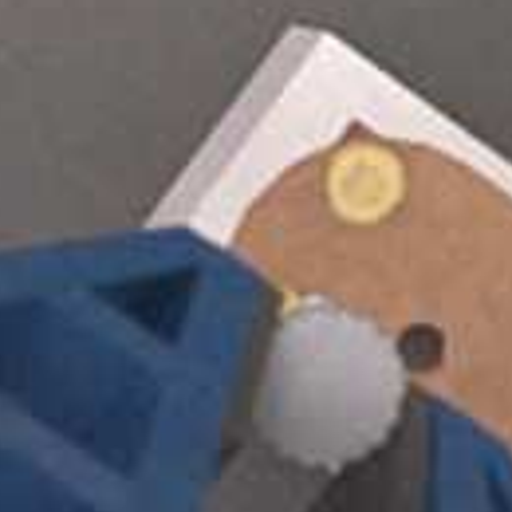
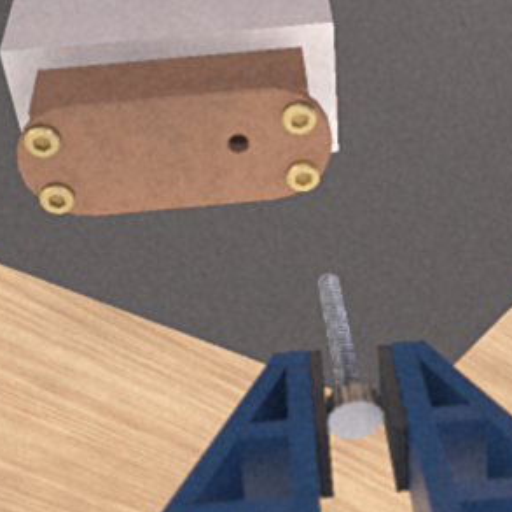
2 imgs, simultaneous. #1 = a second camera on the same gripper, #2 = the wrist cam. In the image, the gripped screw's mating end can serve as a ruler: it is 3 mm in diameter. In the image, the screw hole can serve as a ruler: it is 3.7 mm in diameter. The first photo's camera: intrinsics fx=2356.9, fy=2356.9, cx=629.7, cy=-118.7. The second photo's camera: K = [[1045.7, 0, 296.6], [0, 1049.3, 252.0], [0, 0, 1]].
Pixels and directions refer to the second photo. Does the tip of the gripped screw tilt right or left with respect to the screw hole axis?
Left

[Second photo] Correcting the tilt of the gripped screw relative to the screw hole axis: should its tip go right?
Yes

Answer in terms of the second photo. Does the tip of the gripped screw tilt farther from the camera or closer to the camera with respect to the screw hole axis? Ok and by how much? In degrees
0 deg
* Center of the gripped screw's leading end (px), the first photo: (313, 323)
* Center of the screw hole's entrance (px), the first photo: (420, 349)
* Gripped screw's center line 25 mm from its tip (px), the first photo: (325, 384)
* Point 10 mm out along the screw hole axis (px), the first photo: (434, 370)
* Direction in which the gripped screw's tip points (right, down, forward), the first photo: [-0.15, 0.07, 0.99]
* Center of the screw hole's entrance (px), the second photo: (238, 144)
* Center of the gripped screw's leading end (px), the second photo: (328, 280)
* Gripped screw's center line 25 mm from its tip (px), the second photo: (354, 414)
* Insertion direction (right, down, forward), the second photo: [-0.08, -0.65, 0.75]
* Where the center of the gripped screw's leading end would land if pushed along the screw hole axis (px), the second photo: (307, 137)
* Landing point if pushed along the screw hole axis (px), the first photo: (288, 257)
